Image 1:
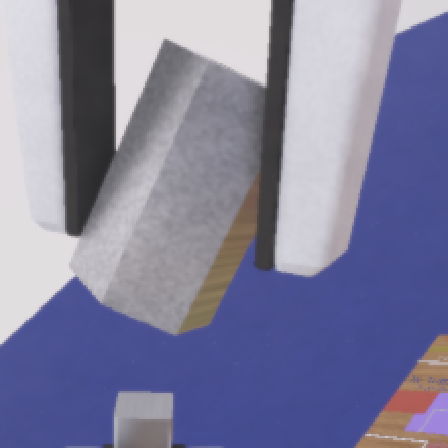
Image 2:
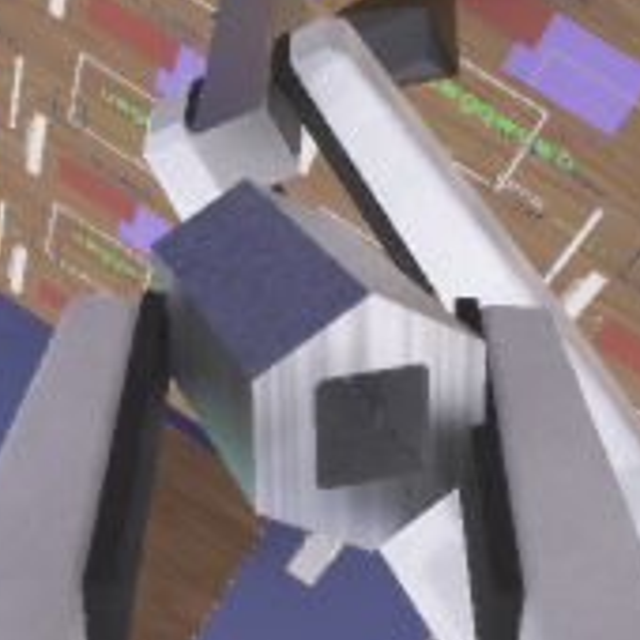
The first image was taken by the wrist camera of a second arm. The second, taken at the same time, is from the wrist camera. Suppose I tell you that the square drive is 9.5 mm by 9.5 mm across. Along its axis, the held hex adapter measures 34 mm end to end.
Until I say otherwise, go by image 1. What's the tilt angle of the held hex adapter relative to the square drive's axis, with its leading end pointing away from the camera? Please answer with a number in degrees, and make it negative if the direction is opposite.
-1
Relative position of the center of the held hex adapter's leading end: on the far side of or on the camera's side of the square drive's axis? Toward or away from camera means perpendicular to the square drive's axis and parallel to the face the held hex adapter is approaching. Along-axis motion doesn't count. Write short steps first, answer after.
Image 1: leading end at (139, 296), square drive at (144, 405)
Image 2: leading end at (248, 284), square drive at (246, 155)
Let g be the gap along the axis, d the offset away from image 1's camera, and s the offset to the right in image 1
s ≈ -0.9 mm
In image 1 it looks 16.4 mm out along the axis: 0.88 g + 0.47 d = 16.4
In image 2 it looks 13.1 mm out along the axis: 0.48 g - 0.71 d - 0.52 s = 13.1
Solving: g = 20.7 mm, d = -3.8 mm
Answer: camera's side
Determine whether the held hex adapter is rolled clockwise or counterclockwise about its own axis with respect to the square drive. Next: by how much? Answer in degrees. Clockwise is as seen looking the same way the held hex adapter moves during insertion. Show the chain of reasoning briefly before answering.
Across its leading end, its midline runs from (88, 264) to (192, 331)
Matched to the square drive, that would run from (78, 269) to (199, 323)
So it's rolled about 27° clockwise
Answer: clockwise, 27°
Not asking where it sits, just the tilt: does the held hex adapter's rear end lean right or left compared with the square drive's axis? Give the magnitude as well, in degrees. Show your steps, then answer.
Leading end at (139, 296)
30 mm back along its center line: (227, 107)
If it were straight, that would be at (139, 87)
The difference has a component of 89.1 px right
At about 7.37 px/mm, that's 89.1 / 7.37 = 12.1 mm
Its rear end leans asin(12.1 / 30) = 24° that way, so its leading end points left
Answer: right, 24°
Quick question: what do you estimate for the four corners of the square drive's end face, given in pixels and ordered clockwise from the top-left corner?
(118, 391), (173, 393), (171, 420), (113, 418)
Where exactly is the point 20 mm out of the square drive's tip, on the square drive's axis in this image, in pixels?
(144, 292)
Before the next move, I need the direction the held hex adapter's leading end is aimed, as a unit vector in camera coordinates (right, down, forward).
[-0.41, 0.83, 0.38]
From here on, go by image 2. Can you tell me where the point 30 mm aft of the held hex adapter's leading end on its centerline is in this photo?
(352, 404)
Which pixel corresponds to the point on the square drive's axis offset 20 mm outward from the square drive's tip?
(235, 248)
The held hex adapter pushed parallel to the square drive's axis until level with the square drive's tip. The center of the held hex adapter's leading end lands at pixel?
(257, 185)
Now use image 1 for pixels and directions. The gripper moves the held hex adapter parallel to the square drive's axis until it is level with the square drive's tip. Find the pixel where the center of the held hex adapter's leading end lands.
(139, 416)
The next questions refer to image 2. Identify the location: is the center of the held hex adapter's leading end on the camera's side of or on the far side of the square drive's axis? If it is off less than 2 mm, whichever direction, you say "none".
far side
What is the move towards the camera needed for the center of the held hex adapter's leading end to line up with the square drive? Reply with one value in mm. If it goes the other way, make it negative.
3.7
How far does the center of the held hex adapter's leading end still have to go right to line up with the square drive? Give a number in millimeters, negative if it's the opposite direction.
-1.6
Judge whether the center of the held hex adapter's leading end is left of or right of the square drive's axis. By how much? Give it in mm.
right, 1.6 mm
